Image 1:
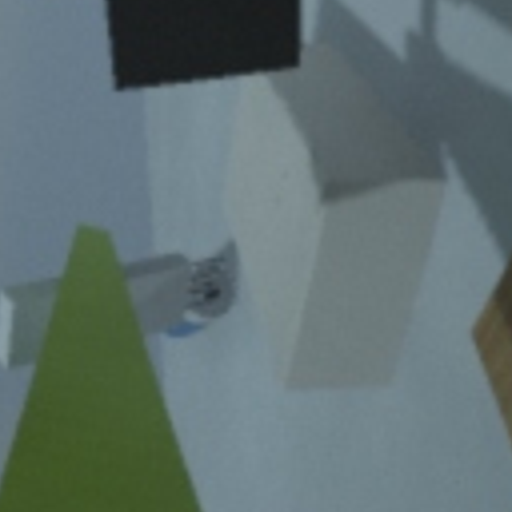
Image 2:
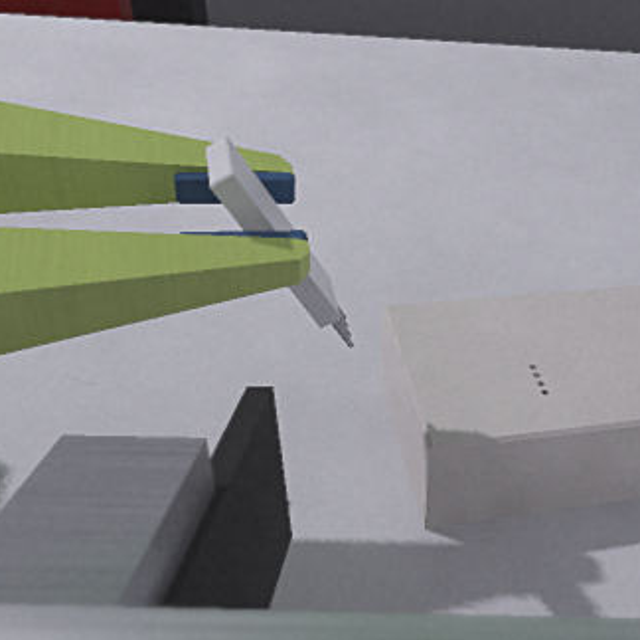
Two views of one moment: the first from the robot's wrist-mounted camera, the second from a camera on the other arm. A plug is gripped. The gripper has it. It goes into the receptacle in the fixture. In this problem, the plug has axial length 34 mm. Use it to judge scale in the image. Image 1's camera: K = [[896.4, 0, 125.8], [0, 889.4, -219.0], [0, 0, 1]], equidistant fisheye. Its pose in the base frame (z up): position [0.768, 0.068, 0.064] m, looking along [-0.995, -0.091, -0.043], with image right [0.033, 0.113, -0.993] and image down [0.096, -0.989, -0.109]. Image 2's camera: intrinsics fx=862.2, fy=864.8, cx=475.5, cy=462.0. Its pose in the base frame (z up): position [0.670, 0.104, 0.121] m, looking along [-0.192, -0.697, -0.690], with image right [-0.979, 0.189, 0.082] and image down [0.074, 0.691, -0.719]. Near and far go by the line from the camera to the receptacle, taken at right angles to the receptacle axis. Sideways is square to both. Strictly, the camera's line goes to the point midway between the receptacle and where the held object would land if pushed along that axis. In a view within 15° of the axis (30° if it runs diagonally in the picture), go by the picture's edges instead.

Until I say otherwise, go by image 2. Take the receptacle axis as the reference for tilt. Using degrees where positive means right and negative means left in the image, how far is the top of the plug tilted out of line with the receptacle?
-28°
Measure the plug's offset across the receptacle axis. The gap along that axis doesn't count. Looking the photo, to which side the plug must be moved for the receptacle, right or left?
Right
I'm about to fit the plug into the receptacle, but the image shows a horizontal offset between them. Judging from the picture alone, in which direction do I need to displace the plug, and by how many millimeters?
Right, 33.9 mm.
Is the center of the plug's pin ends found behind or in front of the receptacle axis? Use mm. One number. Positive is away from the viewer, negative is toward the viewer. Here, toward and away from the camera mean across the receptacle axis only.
-13.6
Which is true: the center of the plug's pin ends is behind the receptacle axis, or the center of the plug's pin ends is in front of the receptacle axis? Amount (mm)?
13.6 mm in front
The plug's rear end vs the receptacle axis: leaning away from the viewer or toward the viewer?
toward
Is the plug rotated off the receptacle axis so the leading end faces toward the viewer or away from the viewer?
away
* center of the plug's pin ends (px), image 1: [218, 279]
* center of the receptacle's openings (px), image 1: [280, 192]
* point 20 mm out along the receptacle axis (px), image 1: [173, 187]
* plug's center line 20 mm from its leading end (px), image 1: [99, 309]
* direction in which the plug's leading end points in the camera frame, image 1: [0.84, 0.09, 0.53]
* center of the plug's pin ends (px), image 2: [347, 331]
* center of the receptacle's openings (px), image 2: [539, 379]
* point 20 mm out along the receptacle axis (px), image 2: [554, 287]
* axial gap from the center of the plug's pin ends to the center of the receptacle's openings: 17.1 mm
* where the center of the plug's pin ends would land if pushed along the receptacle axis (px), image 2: [349, 411]
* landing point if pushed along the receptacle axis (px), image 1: [332, 280]
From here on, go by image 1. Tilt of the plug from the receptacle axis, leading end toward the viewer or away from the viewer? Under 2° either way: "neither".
away
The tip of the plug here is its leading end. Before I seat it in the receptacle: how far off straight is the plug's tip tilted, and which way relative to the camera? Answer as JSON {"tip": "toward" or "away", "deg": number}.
{"tip": "away", "deg": 26}
